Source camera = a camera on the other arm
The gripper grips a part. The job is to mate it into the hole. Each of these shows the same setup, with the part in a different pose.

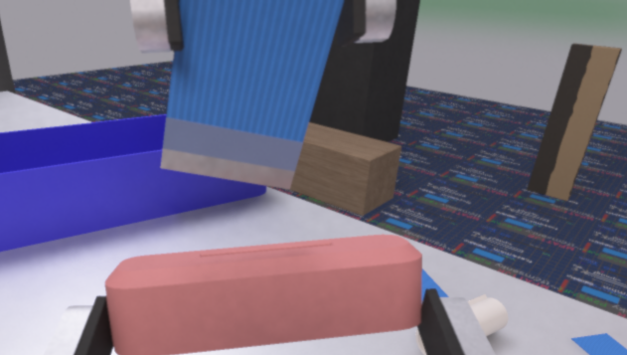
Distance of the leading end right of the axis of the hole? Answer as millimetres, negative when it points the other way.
-7
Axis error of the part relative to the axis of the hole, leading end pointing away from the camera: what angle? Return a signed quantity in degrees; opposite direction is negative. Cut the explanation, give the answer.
23
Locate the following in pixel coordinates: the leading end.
(226, 177)
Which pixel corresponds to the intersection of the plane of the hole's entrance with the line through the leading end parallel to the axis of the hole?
(233, 252)

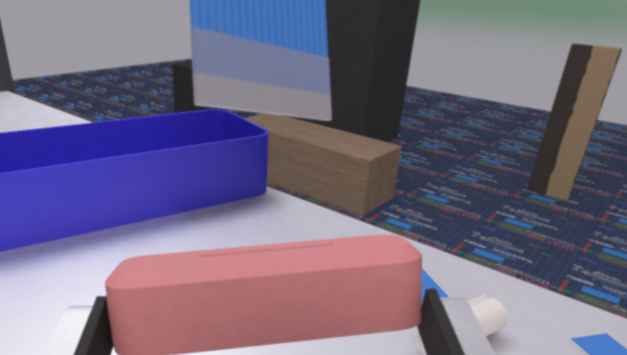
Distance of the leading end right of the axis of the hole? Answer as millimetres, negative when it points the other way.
2
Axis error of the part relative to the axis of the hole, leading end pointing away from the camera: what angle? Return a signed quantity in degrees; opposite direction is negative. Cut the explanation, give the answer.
-11
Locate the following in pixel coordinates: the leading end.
(269, 113)
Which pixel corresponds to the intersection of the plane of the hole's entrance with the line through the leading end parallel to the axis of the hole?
(280, 278)

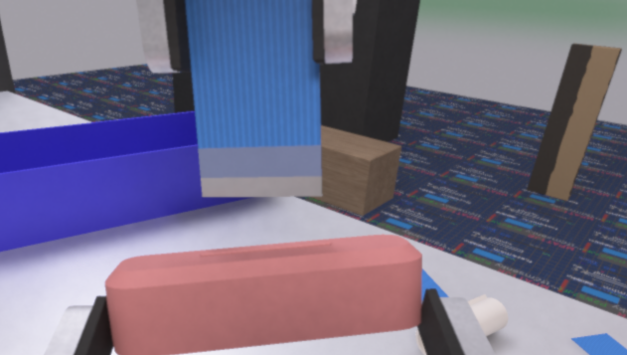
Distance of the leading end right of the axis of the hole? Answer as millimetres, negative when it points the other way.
0
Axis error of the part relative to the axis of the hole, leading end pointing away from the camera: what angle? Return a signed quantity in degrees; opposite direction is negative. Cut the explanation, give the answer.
4
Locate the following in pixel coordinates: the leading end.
(261, 196)
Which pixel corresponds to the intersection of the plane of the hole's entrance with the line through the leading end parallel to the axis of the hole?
(264, 244)

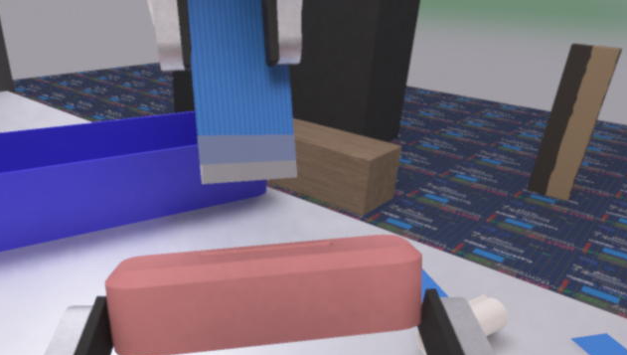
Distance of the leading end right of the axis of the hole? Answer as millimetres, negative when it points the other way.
-2
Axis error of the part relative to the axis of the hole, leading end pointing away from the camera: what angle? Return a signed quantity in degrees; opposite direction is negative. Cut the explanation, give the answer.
-7
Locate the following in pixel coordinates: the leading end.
(252, 180)
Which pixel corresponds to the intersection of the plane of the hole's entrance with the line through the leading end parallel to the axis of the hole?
(256, 233)
